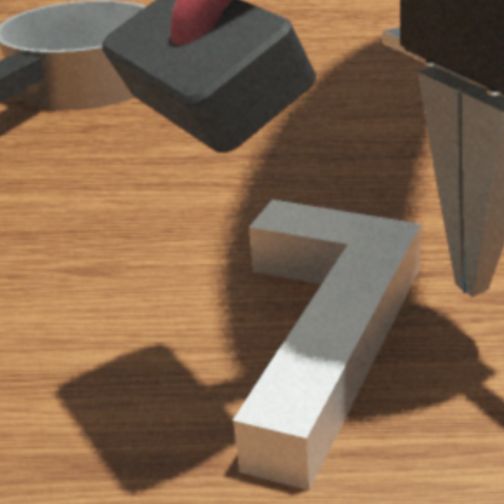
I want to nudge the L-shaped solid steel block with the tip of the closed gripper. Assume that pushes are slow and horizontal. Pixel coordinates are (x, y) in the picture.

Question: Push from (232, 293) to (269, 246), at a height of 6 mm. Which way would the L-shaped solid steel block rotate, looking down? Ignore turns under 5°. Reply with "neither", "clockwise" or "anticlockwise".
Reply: clockwise

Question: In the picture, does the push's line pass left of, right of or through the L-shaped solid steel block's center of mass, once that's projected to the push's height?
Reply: Left of it

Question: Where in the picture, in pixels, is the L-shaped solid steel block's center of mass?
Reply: (333, 306)

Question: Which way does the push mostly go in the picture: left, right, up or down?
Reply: up
